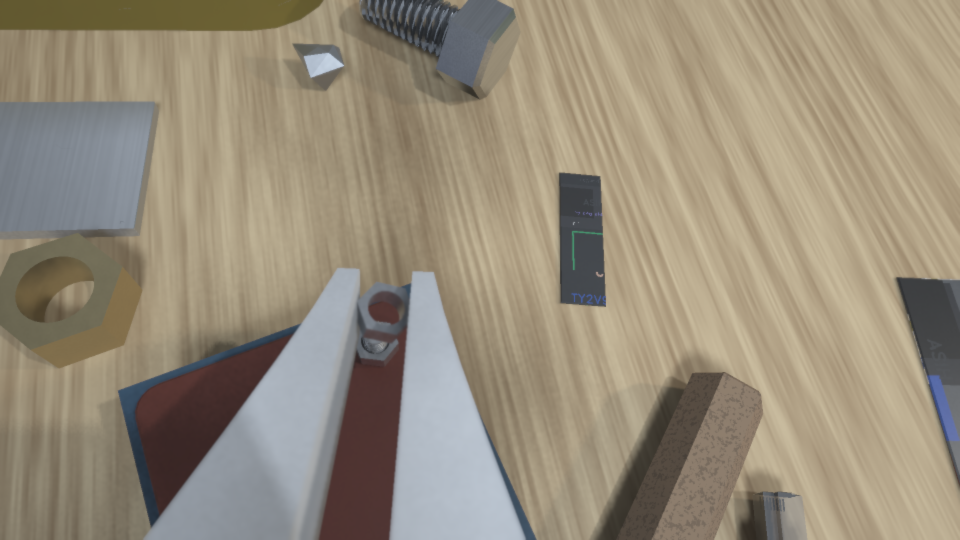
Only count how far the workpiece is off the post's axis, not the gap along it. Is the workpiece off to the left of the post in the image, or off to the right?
It's off to the right.

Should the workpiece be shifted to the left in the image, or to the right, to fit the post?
It should be shifted to the left.

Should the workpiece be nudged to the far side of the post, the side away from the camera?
Yes

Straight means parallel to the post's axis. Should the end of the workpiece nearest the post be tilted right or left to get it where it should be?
right
